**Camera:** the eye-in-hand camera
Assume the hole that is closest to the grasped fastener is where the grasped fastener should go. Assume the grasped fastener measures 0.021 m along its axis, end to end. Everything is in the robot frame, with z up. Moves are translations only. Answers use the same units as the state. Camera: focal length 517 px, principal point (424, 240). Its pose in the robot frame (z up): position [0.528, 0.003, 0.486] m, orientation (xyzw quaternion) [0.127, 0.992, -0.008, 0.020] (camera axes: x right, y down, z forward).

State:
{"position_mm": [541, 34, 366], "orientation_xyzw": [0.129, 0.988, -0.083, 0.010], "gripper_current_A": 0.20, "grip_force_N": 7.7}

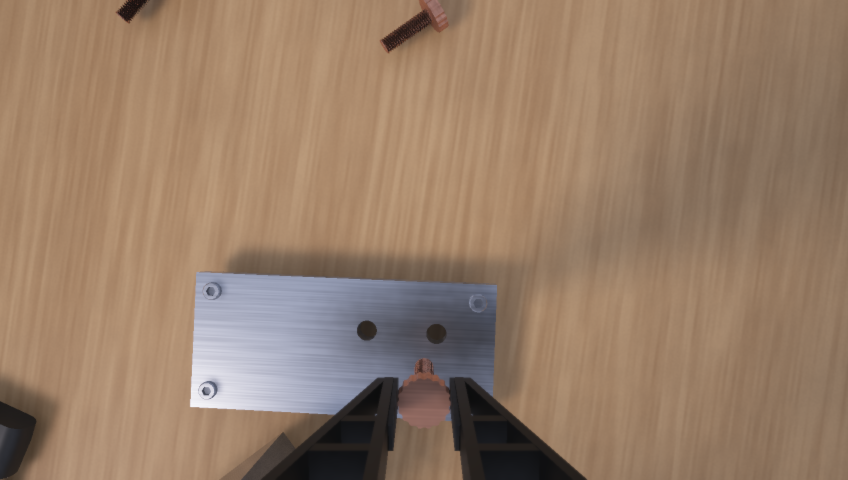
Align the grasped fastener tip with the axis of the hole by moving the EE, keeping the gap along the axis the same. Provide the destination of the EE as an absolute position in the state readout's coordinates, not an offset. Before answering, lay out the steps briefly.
Now at [541, 34, 366]
Move by [-4, -4, 0]
x: 541 - 4 = 537
y: 34 - 4 = 30
z: 366 + 0 = 366
Answer: [537, 30, 366]
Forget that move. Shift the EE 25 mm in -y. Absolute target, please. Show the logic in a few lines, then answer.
Now at [541, 34, 366]
Move by [0, -25, 0]
x: 541 + 0 = 541
y: 34 - 25 = 9
z: 366 + 0 = 366
Answer: [541, 9, 366]
